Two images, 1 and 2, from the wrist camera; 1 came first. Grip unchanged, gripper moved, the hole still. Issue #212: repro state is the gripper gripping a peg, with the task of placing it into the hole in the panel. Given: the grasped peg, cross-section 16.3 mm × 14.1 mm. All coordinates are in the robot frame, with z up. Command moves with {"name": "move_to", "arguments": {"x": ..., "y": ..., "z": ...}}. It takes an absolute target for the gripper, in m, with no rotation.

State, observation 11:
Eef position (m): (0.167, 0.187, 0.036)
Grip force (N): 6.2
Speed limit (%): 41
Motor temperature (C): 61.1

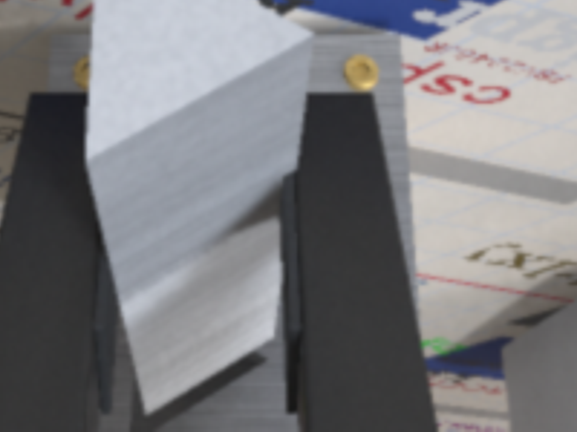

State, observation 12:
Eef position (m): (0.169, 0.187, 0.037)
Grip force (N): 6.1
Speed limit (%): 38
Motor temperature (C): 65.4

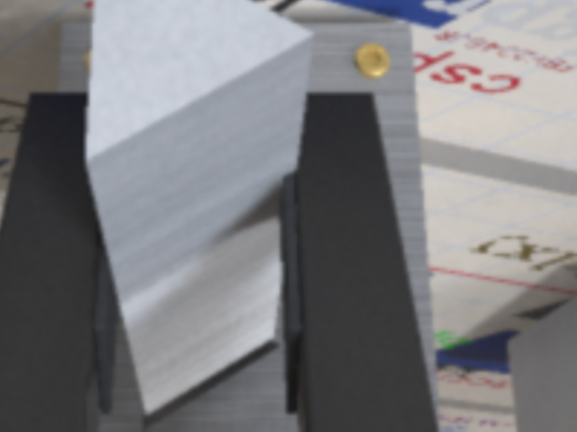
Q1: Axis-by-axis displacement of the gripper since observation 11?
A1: (0.002, 0.000, 0.001)
